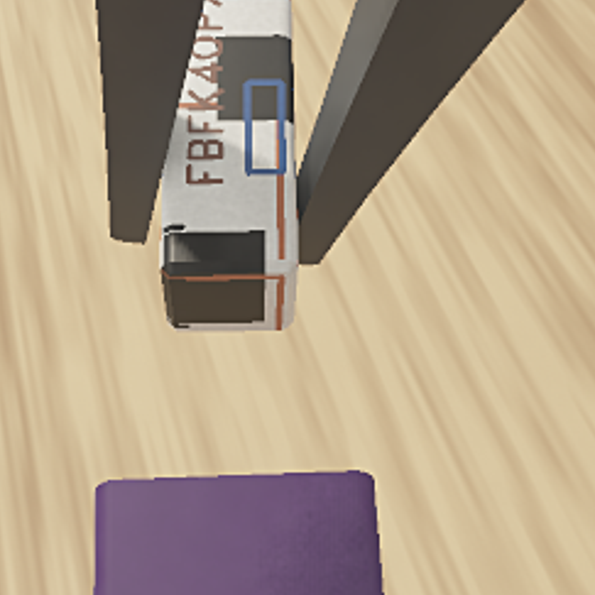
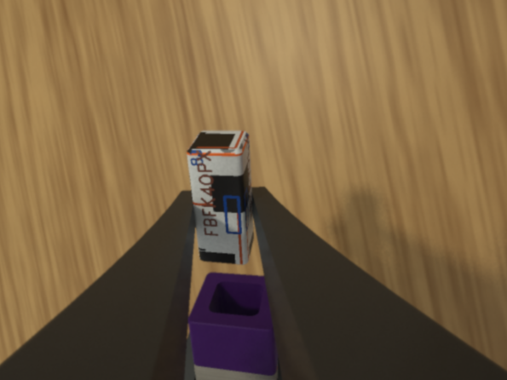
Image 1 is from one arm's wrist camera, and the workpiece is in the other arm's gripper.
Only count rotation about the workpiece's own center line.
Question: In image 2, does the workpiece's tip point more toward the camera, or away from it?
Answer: away
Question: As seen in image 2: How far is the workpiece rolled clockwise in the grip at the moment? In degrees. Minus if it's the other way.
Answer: +13
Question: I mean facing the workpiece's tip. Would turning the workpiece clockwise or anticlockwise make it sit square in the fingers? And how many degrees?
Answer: clockwise, 13°
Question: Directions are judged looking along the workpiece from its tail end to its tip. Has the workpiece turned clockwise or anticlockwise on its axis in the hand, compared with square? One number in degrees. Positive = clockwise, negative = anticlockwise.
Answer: +13
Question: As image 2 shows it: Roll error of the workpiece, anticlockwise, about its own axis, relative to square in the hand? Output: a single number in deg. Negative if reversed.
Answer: -13
